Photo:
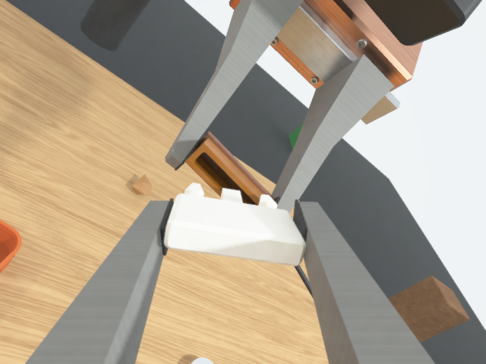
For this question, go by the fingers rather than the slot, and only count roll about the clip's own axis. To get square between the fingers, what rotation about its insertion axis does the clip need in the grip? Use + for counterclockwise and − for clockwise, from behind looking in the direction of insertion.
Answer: 10°

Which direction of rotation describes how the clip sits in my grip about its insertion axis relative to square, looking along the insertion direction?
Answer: Clockwise

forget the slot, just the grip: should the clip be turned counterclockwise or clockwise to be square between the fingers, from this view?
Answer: counterclockwise

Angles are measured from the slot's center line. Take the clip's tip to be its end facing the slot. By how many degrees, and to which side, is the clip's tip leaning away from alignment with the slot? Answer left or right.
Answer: 3 degrees, left

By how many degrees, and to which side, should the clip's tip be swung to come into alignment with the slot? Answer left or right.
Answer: 3 degrees, right

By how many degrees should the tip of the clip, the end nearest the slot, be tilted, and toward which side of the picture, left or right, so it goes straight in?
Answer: 3° to the right

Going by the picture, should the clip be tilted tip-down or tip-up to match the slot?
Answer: tip-down

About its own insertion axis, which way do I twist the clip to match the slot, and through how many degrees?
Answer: Clockwise, through 35 degrees.

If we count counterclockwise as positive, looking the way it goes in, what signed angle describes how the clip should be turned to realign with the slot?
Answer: -35°

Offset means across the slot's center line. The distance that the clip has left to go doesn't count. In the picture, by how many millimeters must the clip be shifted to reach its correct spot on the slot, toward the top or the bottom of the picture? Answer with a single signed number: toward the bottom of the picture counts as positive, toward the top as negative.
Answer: -2.1 mm

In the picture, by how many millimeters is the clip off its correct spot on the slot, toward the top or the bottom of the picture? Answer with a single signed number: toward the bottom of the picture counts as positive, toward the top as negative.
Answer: +2.1 mm
